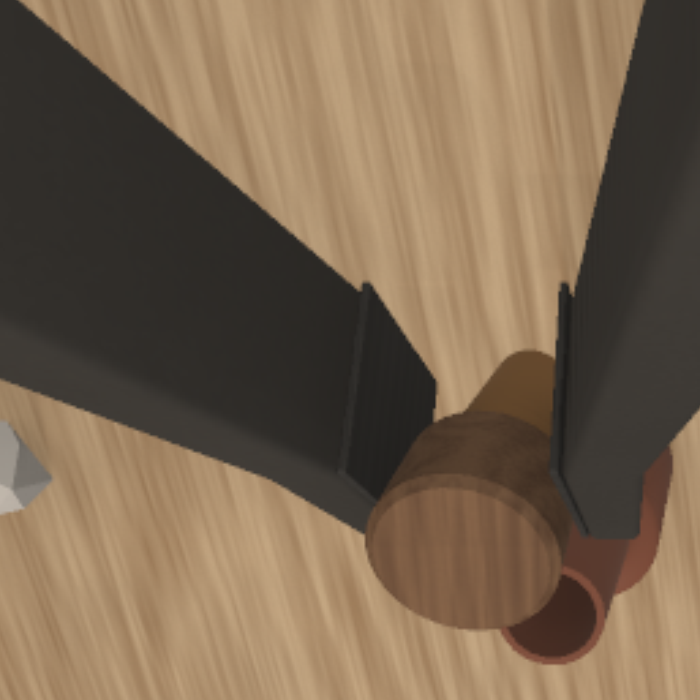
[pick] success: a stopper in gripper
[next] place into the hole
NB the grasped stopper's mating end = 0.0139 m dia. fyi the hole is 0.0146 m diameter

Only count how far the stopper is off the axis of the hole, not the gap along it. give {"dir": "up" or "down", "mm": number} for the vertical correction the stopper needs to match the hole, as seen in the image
{"dir": "down", "mm": 36.2}

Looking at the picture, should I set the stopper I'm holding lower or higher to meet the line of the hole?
lower

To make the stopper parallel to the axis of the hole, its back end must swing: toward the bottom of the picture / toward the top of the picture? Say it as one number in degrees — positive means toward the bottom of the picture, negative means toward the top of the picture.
-19

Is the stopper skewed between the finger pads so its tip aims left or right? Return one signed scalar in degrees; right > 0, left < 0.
0
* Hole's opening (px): (550, 615)
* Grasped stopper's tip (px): (533, 386)
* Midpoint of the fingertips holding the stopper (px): (508, 458)
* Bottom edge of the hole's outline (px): (553, 657)
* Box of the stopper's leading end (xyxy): [495, 350, 571, 420]
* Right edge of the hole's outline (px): (596, 615)
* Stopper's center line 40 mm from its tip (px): (467, 549)
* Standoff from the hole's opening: 3.5 mm
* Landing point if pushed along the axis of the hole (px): (538, 383)
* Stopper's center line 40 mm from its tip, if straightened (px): (450, 428)
